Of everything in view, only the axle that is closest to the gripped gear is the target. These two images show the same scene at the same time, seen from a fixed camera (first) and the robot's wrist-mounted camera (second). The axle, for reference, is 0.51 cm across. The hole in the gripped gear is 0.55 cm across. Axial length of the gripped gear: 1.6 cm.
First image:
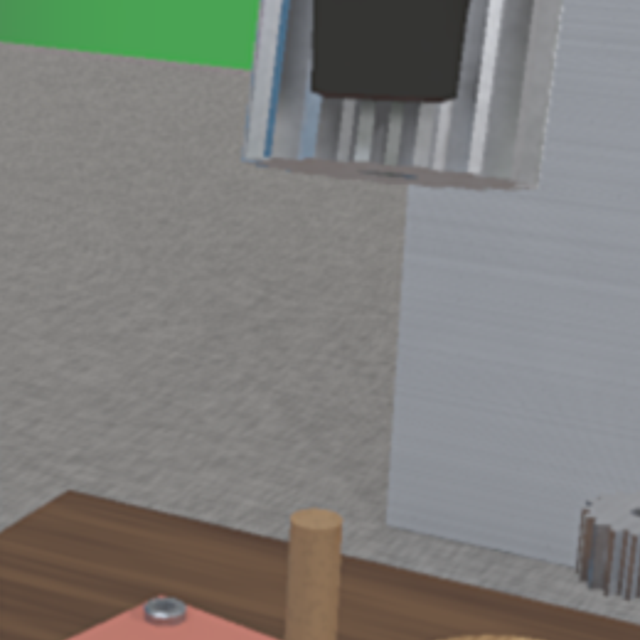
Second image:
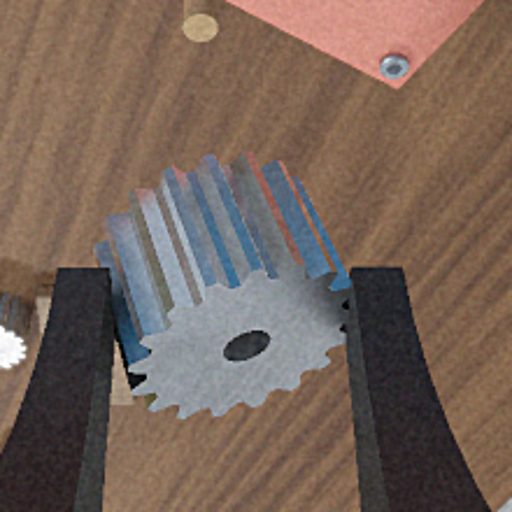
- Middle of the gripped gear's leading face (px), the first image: (388, 174)
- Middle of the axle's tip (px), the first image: (316, 518)
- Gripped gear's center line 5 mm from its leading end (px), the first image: (395, 119)
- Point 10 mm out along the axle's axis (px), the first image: (321, 423)
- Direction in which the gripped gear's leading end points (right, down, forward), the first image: [-0.10, 0.99, 0.12]
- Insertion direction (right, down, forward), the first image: [0.02, 0.91, 0.40]
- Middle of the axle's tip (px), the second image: (200, 28)
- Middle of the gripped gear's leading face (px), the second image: (202, 231)
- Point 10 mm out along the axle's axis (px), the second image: (199, 72)
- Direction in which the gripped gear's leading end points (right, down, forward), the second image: [-0.30, -0.61, 0.73]
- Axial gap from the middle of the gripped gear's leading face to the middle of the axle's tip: 34.3 mm
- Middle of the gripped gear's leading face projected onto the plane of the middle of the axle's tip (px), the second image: (206, 54)
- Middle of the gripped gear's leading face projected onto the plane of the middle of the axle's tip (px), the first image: (367, 519)
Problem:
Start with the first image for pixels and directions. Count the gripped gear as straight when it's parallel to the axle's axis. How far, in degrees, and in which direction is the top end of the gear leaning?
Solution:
4° to the right
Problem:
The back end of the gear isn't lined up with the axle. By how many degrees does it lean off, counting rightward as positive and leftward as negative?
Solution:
+4°
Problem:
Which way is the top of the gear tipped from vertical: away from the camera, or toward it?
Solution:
away
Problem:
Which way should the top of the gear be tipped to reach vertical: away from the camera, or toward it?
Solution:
toward
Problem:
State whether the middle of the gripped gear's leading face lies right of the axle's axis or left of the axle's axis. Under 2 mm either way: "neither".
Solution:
Right
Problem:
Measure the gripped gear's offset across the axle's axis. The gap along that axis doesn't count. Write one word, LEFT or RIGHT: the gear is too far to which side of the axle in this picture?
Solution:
RIGHT
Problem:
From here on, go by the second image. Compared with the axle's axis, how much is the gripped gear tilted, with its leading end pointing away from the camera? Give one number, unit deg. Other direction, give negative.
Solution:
-3
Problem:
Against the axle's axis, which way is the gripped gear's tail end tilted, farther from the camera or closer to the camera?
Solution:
Farther
